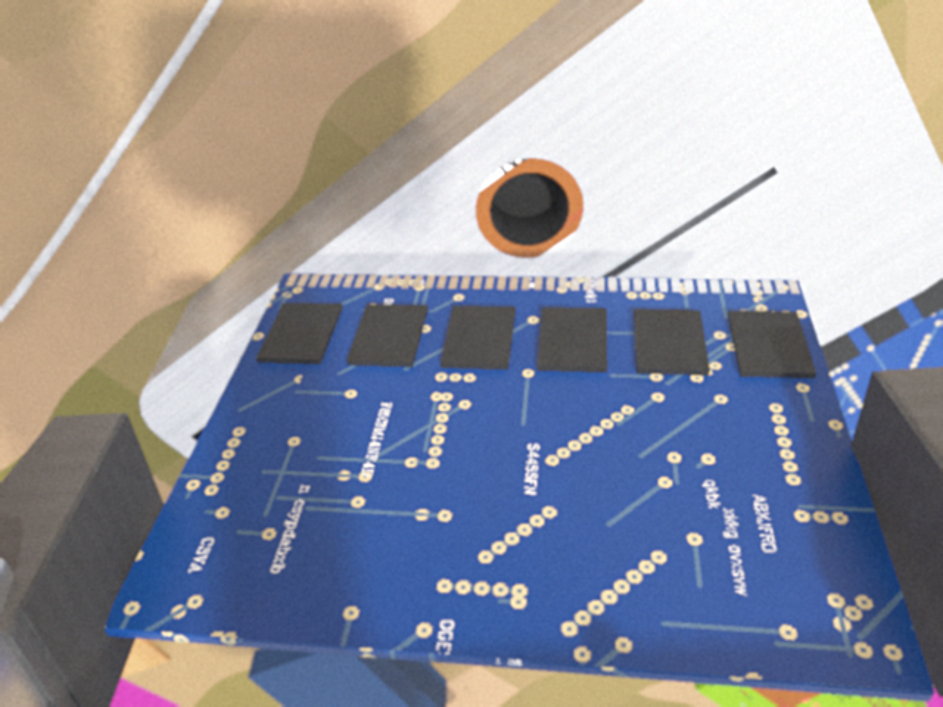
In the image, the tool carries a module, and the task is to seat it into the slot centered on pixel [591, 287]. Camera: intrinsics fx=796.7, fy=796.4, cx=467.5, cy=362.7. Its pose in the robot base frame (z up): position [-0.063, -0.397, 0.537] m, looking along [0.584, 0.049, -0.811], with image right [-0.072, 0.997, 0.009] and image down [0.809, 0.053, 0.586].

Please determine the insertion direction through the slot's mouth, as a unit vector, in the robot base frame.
[0.00, 0.00, -1.00]
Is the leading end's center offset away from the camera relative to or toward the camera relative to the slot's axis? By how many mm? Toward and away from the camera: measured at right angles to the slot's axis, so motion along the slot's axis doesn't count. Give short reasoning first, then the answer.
Leading end at (530, 279), slot at (591, 287)
Gap along the axis ≈ 31.5 mm
Pushed straight in, it lands at (518, 200)
Its miss has a component of 101.2 px toward the camera
Scale that way ≈ 4.3 px/mm
Offset = 101.2 / 4.3 = 23.5 mm
Answer: toward, 23.5 mm
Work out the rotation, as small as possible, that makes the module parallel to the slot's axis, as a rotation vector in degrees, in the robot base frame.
[-7, -6, 0]
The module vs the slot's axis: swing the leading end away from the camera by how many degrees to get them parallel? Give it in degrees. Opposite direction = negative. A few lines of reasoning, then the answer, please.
Leading end at (530, 279)
50 mm back along its center line: (504, 519)
If it were straight, that would be at (561, 495)
The difference has a component of 16.9 px away from the camera
At about 6.03 px/mm, that's 16.9 / 6.03 = 2.8 mm
Its rear end leans asin(2.8 / 50) = 3° that way, so its leading end points toward the camera
Answer: 3
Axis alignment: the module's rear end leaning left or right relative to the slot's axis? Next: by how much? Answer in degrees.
left, 9 degrees
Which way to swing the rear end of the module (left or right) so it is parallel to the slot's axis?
right
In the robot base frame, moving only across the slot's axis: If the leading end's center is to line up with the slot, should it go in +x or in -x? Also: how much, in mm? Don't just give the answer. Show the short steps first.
Move right ≈ 10.8 mm, along [-0.32, 0.95, 0.00]
Move away from the camera ≈ 23.5 mm, along [0.95, 0.32, 0.00]
x: 10.8 × -0.32 + 23.5 × 0.95 = 18.9 mm
Answer: +x, 18.9 mm
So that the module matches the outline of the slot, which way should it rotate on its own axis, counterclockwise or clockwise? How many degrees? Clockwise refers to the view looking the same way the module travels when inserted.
counterclockwise, 34 degrees
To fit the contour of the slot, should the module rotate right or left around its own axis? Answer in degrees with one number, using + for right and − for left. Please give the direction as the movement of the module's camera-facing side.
-34
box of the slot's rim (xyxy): [439, 170, 771, 385]
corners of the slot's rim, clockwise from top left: (439, 380), (766, 170), (771, 178), (444, 385)
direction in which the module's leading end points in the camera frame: [0.12, -0.65, 0.75]
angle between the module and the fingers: 9 degrees
